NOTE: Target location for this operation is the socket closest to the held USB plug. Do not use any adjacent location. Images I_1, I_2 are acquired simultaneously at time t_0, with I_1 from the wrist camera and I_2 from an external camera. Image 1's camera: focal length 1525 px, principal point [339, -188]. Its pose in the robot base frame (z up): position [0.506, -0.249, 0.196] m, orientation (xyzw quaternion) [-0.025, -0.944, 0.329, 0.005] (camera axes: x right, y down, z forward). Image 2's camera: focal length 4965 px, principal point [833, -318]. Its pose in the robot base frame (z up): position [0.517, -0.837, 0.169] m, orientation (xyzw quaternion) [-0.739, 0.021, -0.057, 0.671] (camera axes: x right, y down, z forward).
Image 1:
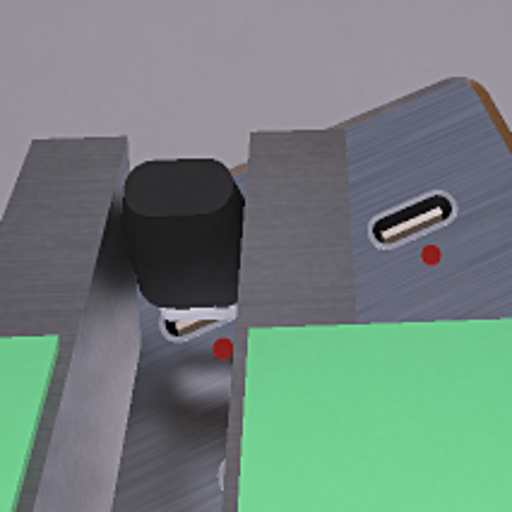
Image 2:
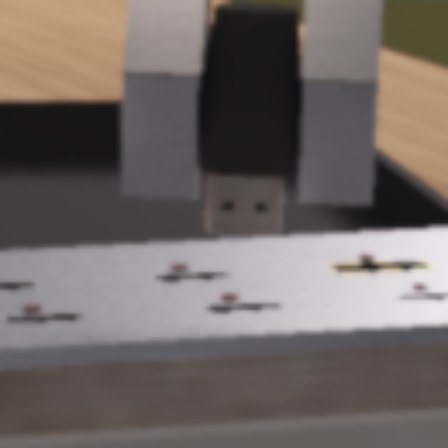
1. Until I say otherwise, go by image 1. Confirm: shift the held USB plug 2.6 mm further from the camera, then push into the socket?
No. Turn the held USB plug 22° anticlockwise, as seen from its upper end. Then make that move, and guide it straight in.

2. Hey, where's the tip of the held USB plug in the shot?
[205, 307]

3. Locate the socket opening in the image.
[207, 310]

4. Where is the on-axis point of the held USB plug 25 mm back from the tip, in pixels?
[178, 187]

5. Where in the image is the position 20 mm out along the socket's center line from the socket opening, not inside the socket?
[190, 227]

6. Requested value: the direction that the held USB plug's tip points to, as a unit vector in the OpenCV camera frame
[0.02, 0.64, 0.77]

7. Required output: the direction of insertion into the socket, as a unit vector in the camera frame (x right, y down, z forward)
[0.01, 0.62, 0.78]

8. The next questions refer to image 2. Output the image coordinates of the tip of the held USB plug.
[243, 234]

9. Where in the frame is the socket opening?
[243, 307]

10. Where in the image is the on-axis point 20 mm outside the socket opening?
[251, 125]

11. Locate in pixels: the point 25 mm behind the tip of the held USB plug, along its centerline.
[256, 8]

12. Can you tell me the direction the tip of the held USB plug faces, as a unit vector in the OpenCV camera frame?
[-0.07, 0.99, 0.12]

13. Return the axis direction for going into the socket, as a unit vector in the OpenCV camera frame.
[-0.06, 0.99, 0.09]

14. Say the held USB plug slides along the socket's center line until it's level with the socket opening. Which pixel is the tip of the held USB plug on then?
[240, 302]

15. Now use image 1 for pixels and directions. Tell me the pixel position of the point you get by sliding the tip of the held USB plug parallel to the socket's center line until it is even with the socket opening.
[211, 336]
